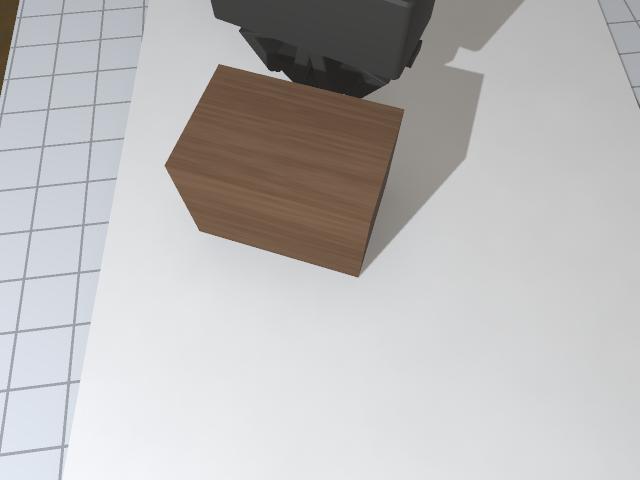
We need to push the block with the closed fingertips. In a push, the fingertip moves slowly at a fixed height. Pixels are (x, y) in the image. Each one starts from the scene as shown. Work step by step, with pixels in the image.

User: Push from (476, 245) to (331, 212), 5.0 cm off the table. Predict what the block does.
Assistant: Center of mass: (292, 176)
Looking along the push, its line passes 2.4 cm left of the center of mass.
Pushing on the left turns it clockwise.
Answer: It slides, and turns clockwise by about 15° (seen from above).

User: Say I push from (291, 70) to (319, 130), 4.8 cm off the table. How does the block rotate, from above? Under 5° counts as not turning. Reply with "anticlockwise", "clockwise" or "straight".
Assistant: Center of mass: (292, 176)
Looking along the push, its line passes 1.6 cm left of the center of mass.
Pushing on the left turns it clockwise.
Answer: clockwise
